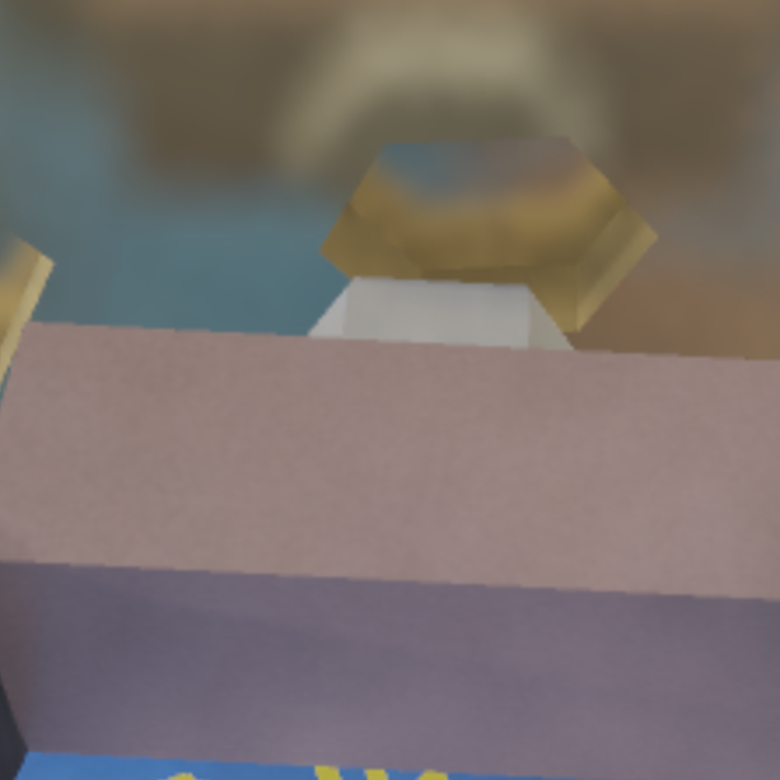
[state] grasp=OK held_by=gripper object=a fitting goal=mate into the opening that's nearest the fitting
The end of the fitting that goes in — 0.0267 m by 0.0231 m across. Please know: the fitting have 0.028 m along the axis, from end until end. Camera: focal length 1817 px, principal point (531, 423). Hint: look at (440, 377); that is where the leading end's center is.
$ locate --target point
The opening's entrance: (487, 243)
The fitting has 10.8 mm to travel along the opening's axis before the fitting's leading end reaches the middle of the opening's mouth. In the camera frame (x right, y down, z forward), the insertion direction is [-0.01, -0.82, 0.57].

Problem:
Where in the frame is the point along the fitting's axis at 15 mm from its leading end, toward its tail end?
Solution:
(427, 532)
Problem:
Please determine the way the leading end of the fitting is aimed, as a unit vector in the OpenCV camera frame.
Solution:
[0.03, -0.78, 0.63]
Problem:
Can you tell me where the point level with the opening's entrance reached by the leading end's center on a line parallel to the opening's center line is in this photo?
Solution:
(443, 272)
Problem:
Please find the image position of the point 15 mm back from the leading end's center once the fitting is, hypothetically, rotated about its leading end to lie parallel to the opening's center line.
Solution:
(436, 540)
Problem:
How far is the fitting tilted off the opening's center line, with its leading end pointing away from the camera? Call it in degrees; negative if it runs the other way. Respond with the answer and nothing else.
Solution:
+4
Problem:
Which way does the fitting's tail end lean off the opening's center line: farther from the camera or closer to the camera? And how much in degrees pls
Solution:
4° closer
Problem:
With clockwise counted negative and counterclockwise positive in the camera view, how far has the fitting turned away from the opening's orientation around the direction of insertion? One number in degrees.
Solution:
-6°
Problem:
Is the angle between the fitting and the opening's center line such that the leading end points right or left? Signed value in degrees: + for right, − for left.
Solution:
+2
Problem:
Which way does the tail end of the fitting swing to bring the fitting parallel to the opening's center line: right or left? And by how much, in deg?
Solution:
2° right
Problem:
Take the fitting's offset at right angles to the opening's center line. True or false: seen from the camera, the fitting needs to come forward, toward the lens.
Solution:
True
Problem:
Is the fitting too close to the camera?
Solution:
No.
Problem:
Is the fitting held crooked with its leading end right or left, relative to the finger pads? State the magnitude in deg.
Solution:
0°
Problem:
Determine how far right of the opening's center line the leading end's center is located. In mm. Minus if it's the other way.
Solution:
-3.6
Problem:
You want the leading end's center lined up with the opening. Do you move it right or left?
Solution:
Right
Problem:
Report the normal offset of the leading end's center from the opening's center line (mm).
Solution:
5.1
